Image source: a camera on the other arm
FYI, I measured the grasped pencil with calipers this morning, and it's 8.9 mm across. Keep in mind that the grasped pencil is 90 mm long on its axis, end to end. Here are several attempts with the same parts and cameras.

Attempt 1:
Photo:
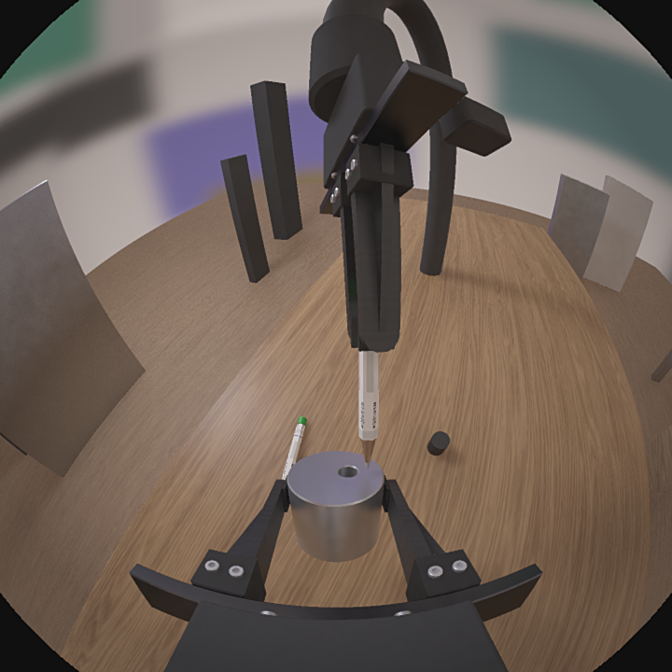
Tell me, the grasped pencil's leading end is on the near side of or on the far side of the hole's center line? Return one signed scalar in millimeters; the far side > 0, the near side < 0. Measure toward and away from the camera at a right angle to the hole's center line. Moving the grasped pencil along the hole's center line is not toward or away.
-2.0
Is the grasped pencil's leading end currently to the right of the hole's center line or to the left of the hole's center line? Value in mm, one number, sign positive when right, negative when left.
9.7

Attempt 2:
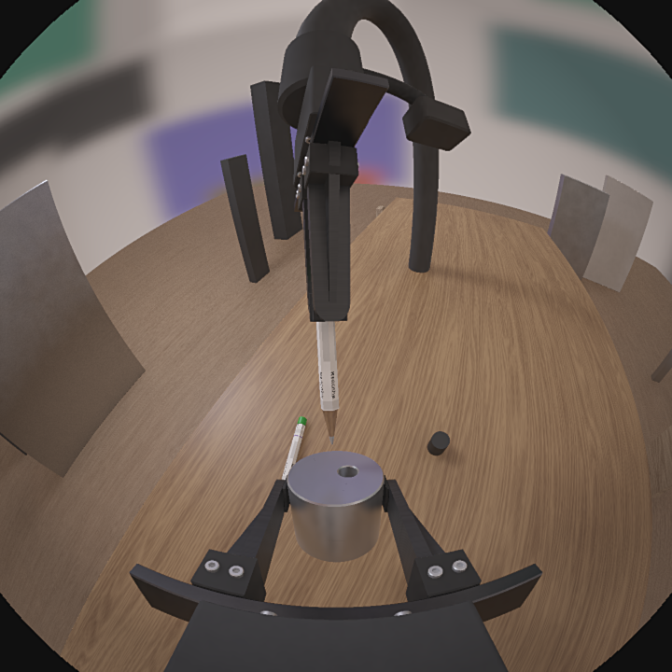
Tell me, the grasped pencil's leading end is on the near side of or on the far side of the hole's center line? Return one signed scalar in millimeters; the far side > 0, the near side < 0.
3.9
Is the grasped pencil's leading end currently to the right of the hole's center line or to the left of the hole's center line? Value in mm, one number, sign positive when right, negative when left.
-7.7

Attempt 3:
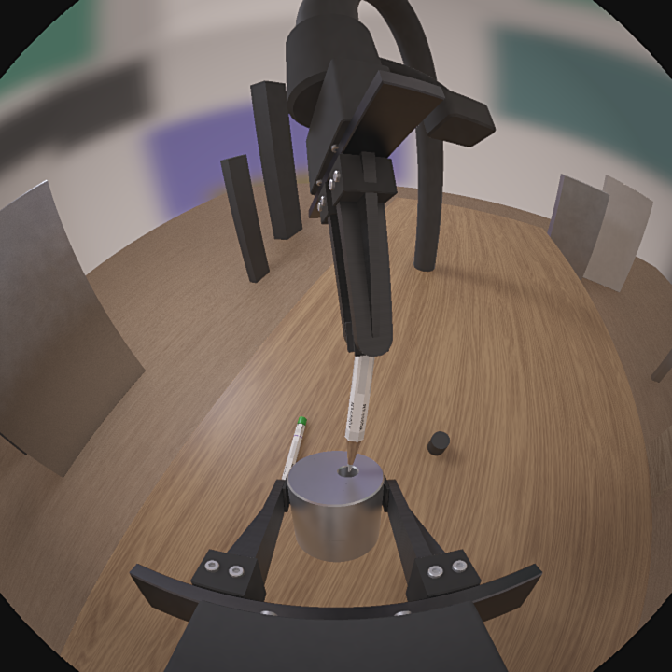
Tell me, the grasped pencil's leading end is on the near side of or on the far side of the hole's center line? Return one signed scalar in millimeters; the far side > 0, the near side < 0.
-1.9
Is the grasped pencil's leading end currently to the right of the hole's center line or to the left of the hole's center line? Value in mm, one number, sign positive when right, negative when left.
0.6

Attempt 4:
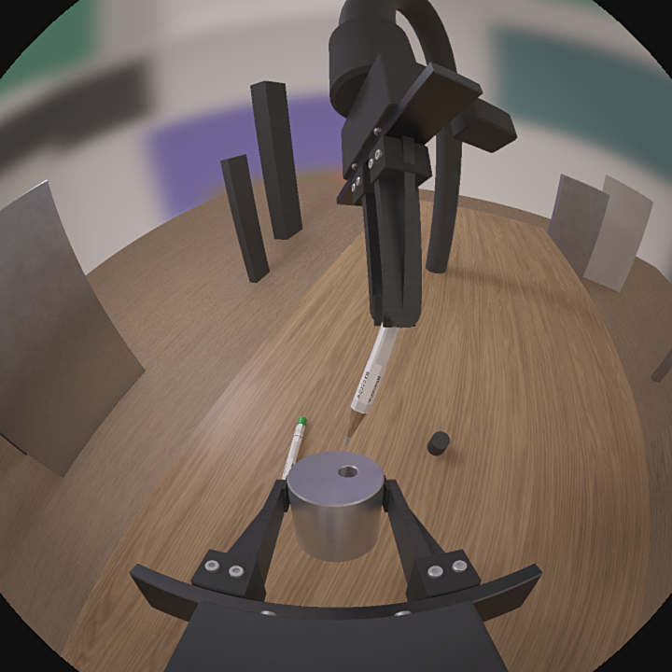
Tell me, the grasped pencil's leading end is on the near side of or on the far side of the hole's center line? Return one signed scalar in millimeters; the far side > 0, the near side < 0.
-0.4
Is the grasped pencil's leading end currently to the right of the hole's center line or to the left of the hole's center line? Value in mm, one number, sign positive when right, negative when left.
-1.4

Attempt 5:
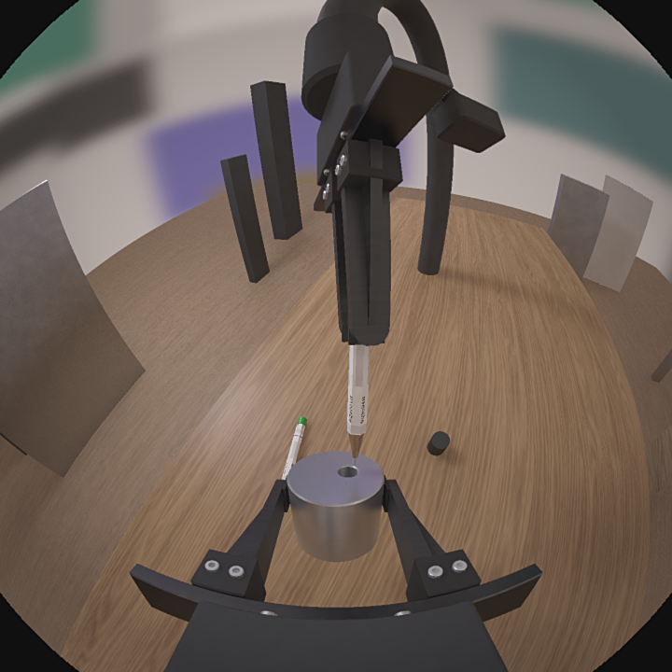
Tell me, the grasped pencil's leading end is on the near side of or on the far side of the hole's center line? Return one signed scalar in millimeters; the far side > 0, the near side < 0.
-1.7
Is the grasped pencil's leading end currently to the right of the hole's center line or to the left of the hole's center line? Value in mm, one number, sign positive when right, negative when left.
3.3

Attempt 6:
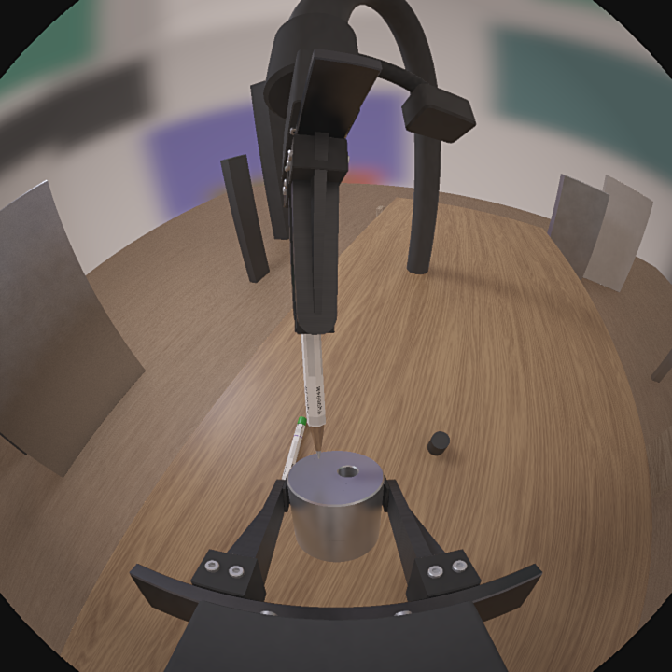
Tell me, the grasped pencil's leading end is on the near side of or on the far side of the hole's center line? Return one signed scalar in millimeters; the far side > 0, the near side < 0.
-2.1
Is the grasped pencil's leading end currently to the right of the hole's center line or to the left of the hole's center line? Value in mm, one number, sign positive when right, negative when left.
-14.0

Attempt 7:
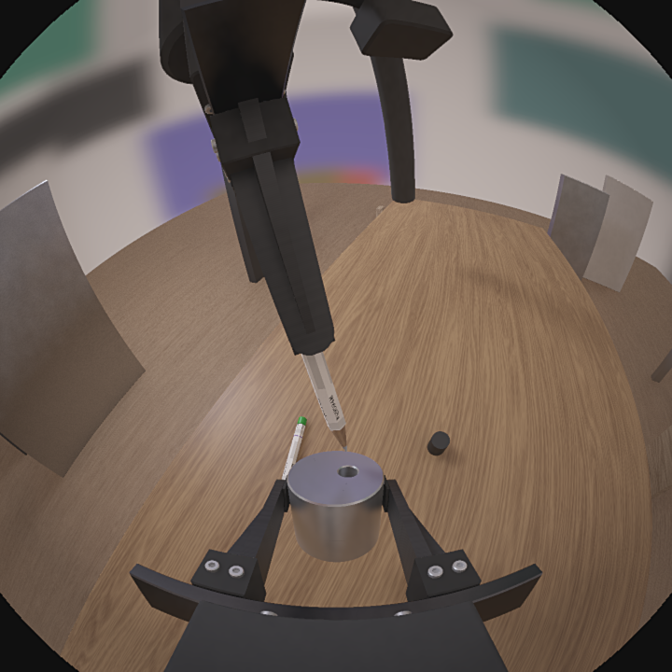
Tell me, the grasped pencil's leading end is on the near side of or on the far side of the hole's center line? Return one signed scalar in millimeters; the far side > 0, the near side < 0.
2.2
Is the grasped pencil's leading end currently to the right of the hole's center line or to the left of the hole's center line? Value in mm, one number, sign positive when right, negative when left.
-0.7
